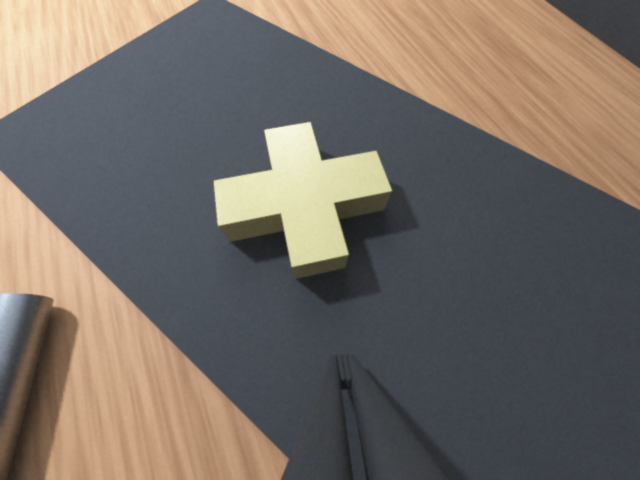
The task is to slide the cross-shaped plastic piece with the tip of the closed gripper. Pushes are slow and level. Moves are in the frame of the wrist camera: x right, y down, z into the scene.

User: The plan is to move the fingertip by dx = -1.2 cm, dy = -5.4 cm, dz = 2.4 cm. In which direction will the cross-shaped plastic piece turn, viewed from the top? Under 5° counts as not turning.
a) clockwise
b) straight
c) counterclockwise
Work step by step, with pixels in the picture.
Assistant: The push goes from [341, 358] to [315, 238].
In the picture, it goes mostly up.
The center of mass is at [303, 196].
The push's line passes through the center of mass.
Pushing up, through the center of mass, slides it with almost no turn.
Answer: b

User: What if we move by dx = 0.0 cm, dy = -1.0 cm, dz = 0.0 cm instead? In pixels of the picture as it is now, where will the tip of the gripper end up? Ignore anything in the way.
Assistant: [341, 336]
